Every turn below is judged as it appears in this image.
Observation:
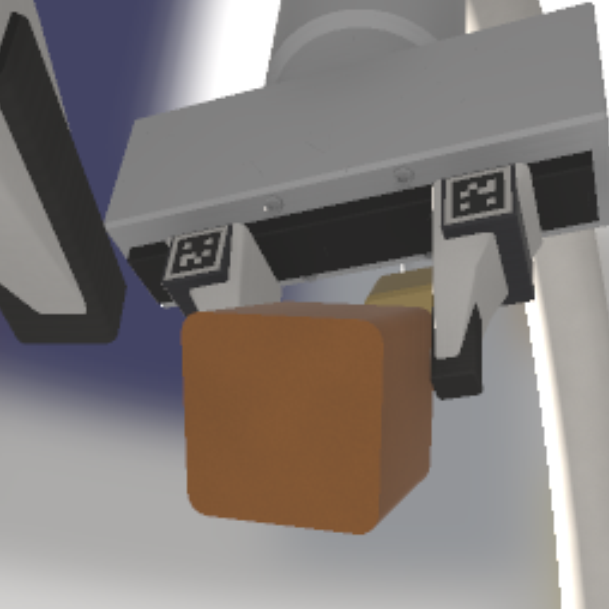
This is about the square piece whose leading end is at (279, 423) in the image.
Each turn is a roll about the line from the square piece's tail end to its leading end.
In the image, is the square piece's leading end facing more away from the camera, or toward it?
toward

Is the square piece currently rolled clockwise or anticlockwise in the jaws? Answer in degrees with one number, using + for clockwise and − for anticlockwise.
12
